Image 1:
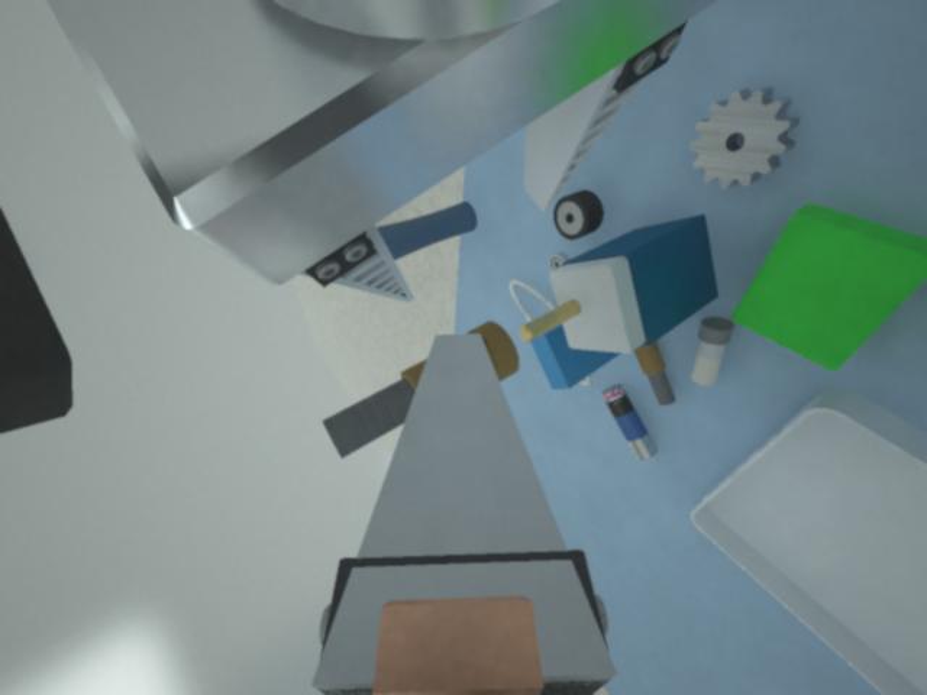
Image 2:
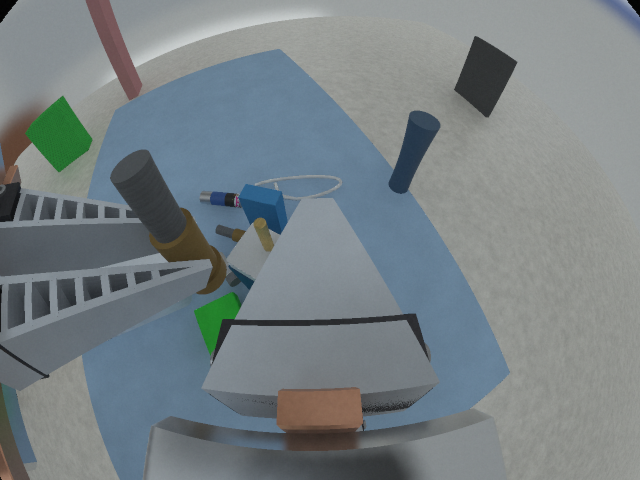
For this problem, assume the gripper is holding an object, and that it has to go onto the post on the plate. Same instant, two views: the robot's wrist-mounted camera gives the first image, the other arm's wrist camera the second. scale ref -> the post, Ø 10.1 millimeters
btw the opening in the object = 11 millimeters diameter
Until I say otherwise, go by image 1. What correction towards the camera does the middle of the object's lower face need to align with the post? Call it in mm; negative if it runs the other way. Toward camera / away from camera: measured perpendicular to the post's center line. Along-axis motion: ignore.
-61
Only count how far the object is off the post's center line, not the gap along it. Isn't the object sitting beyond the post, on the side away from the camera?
No
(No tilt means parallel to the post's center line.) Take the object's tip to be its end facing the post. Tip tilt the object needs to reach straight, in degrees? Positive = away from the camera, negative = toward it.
+6°
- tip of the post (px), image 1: (524, 334)
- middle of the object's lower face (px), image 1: (501, 347)
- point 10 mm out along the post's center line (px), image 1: (511, 342)
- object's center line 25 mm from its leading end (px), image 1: (444, 378)
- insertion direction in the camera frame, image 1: [0.79, -0.41, 0.45]
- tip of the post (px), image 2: (259, 222)
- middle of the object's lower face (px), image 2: (205, 273)
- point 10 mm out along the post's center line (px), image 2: (256, 215)
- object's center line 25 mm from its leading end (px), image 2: (183, 245)
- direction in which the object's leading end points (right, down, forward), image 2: [-0.04, 0.51, 0.86]
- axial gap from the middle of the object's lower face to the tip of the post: 55 mm
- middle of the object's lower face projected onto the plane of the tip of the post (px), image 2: (238, 300)
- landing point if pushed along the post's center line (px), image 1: (595, 295)
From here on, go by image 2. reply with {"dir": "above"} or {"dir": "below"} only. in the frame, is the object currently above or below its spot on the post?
{"dir": "below"}
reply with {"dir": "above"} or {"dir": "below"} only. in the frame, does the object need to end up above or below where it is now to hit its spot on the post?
{"dir": "above"}
